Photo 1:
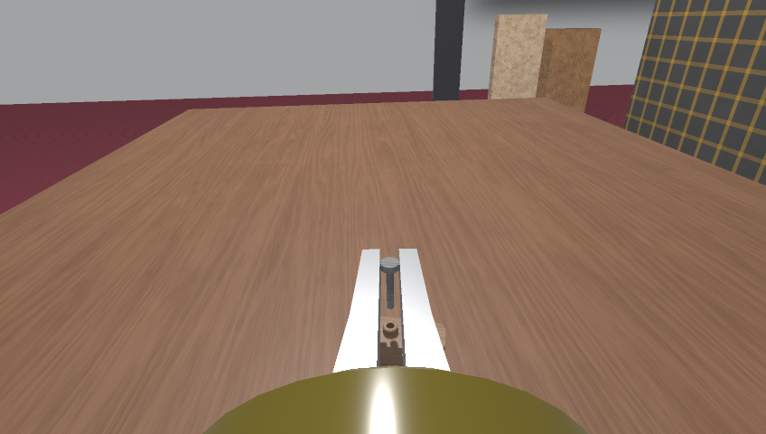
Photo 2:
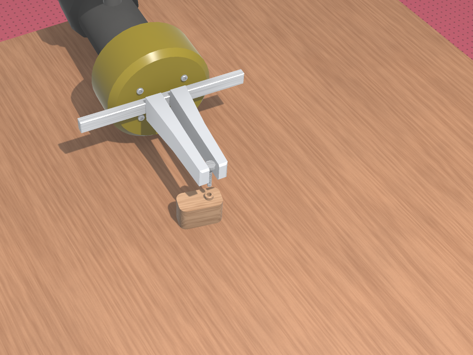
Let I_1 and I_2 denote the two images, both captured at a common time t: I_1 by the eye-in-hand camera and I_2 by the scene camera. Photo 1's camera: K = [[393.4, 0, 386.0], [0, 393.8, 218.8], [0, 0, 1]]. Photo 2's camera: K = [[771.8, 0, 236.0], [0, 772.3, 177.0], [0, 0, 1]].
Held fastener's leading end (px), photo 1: [390, 307]
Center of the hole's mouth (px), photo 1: [390, 325]
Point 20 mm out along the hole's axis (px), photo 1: [389, 285]
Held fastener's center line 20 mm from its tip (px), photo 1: [389, 264]
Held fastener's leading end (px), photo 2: [209, 185]
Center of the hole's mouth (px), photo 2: [209, 194]
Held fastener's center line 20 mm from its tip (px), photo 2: [210, 165]
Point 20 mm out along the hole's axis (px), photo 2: [210, 174]
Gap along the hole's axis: 9.4 mm
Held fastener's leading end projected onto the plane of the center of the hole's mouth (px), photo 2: [208, 194]
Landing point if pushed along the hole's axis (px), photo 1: [390, 325]
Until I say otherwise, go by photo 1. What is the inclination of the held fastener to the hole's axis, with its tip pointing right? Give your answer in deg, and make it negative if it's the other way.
0
